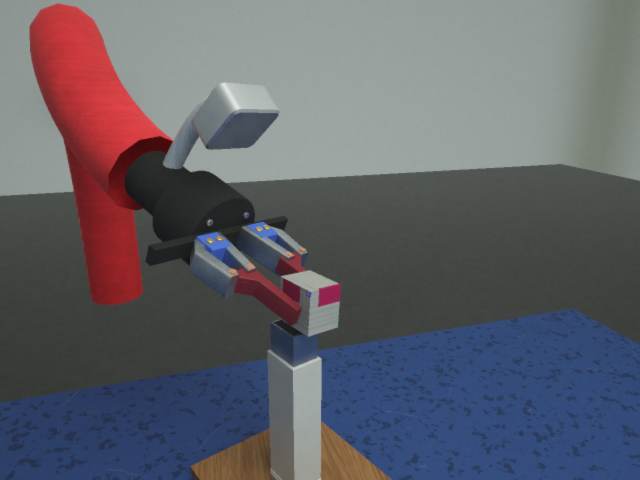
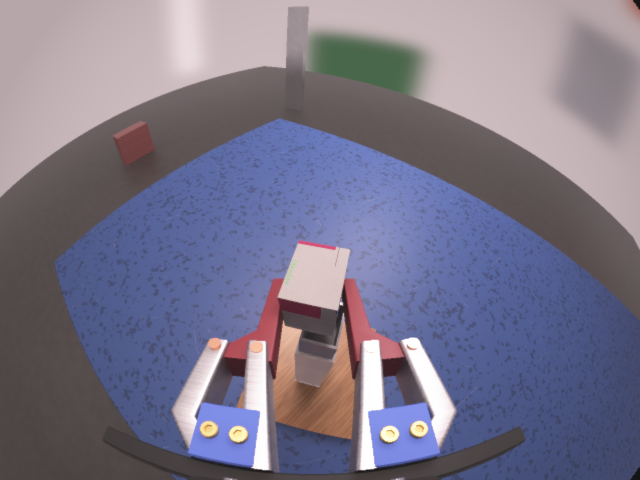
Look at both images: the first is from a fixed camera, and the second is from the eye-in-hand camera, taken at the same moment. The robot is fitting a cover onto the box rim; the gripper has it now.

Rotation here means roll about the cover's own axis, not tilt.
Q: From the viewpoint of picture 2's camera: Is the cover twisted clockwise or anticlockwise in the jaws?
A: clockwise

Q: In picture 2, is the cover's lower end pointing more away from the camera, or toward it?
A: away

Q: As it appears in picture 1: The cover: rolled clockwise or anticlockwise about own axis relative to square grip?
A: clockwise

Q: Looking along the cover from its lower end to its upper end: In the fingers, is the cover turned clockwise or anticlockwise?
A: anticlockwise

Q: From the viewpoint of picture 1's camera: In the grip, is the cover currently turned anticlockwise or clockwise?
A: clockwise
